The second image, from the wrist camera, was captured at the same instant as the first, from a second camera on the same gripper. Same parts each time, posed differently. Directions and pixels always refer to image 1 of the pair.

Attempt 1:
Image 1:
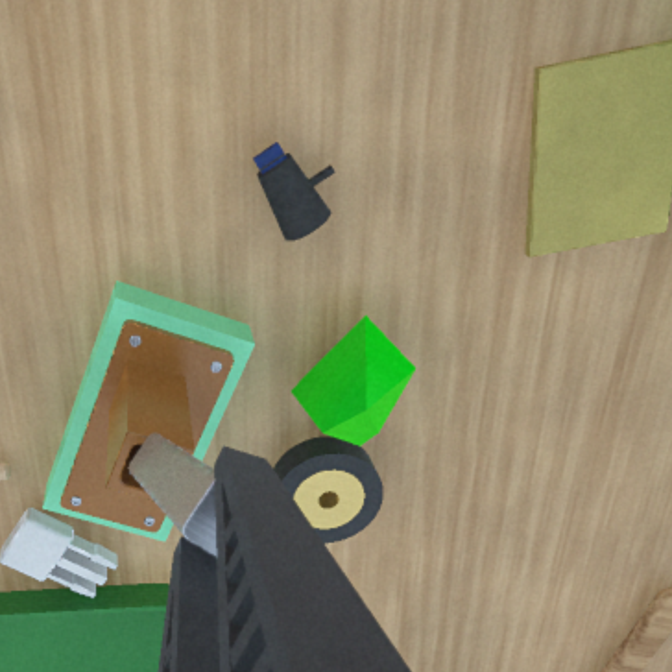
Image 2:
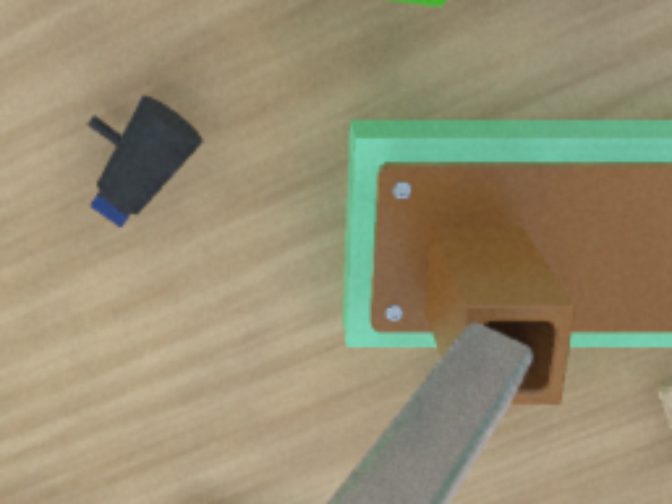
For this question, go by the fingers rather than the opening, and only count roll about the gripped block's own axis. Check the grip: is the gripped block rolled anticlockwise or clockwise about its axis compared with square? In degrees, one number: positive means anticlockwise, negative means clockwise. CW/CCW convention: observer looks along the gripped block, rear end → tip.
-17
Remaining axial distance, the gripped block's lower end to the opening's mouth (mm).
5 mm

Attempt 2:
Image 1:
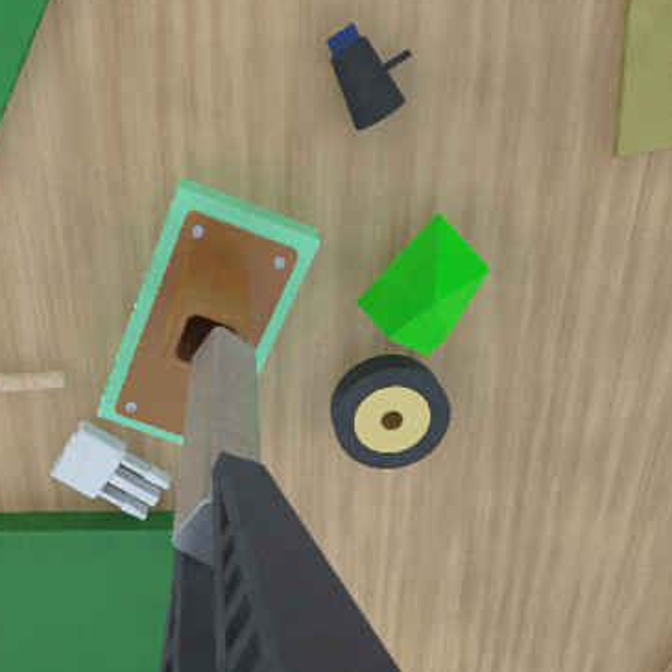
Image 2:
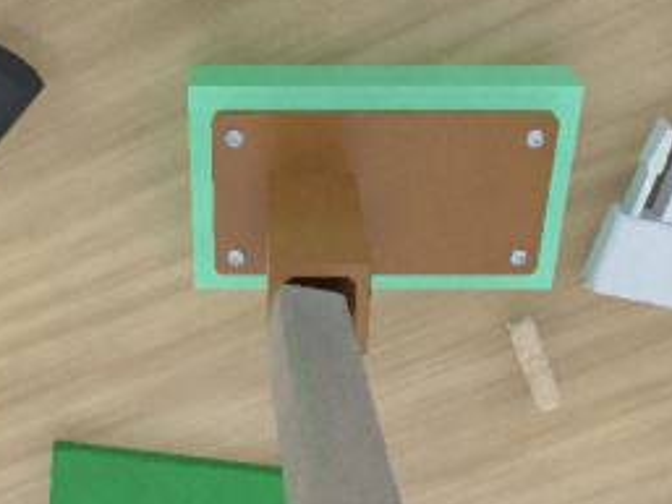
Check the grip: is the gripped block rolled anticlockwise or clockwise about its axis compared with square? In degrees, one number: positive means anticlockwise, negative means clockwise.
-12
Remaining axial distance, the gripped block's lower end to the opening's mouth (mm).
12 mm

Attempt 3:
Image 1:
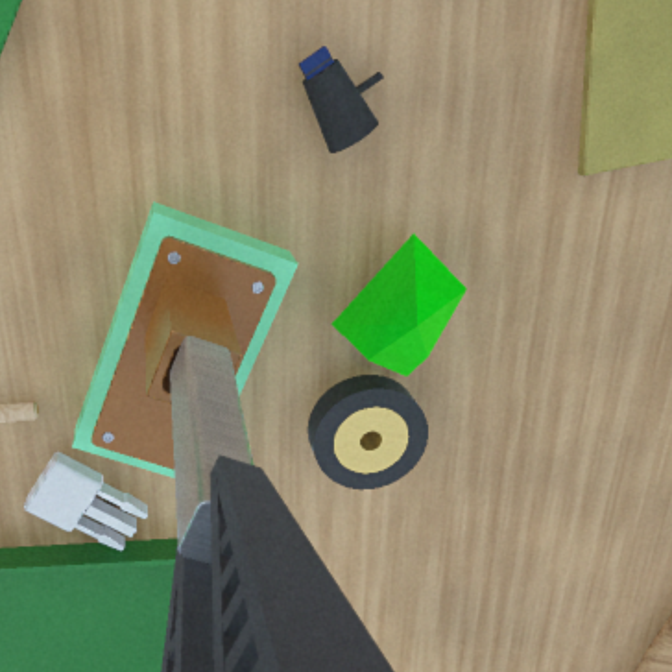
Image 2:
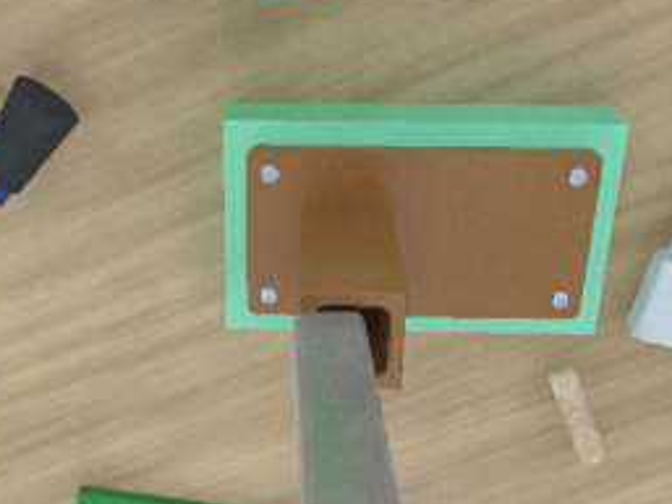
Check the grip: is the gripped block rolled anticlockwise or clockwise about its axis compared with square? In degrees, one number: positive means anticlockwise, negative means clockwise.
0
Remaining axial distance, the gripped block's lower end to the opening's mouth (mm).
2 mm

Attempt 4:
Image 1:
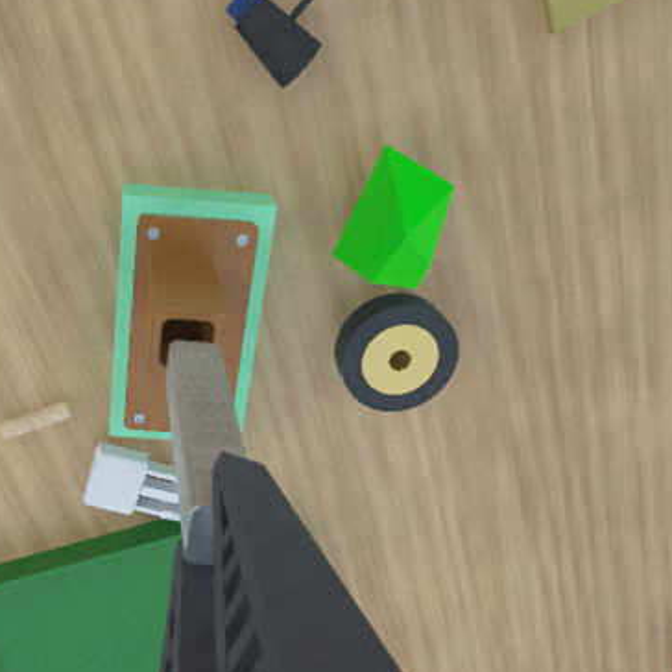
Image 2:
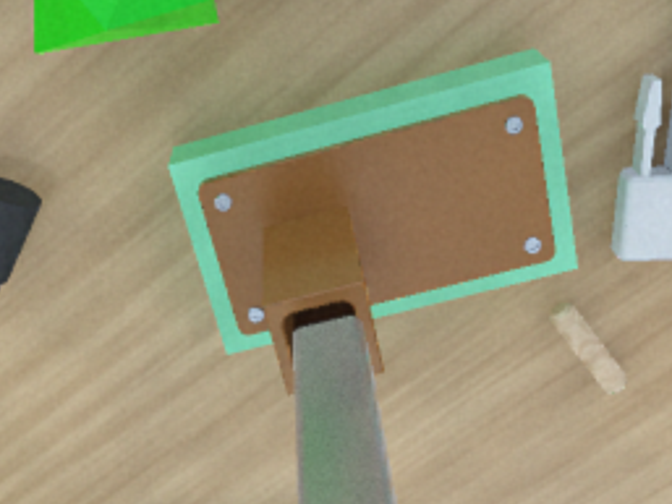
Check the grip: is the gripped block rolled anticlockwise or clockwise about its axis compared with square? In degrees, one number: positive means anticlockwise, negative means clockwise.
14
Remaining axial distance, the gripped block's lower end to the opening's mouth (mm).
10 mm
